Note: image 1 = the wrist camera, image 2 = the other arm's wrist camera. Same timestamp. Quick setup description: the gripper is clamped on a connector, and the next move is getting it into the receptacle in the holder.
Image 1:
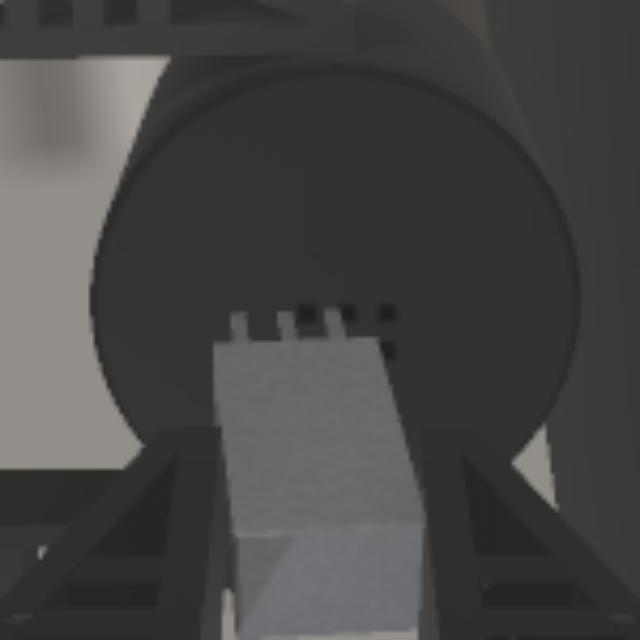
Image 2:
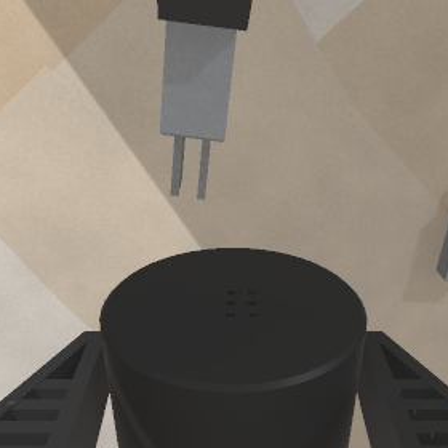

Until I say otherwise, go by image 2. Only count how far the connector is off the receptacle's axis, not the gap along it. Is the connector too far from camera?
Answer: No
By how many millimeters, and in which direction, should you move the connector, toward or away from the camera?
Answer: 4.8 mm away from the camera
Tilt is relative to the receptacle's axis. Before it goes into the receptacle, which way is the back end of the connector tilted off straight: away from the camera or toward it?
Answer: The back end is tilted 6° away from the camera.
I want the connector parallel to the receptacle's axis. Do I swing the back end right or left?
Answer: left
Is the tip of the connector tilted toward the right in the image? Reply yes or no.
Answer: no
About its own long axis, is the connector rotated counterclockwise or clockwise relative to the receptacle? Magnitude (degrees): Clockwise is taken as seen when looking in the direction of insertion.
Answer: 0°
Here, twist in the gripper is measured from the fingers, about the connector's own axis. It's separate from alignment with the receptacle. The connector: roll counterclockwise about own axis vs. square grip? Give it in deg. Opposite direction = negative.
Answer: 0
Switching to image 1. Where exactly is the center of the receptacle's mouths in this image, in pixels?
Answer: (347, 333)
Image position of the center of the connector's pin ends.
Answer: (285, 338)
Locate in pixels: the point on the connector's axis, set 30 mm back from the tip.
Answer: (327, 566)
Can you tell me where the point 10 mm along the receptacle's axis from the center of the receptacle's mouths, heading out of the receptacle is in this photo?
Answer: (349, 375)
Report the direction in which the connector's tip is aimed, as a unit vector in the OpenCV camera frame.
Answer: [-0.10, -0.59, 0.80]
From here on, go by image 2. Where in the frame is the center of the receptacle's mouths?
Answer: (241, 302)
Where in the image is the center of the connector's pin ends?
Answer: (189, 189)
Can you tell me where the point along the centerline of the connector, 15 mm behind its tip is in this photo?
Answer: (199, 68)
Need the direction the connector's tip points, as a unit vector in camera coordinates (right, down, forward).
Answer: [-0.12, 0.84, 0.53]
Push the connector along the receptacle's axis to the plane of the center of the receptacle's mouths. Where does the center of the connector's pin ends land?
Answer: (194, 318)
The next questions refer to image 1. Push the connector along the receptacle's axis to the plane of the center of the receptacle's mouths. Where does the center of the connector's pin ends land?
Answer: (289, 251)
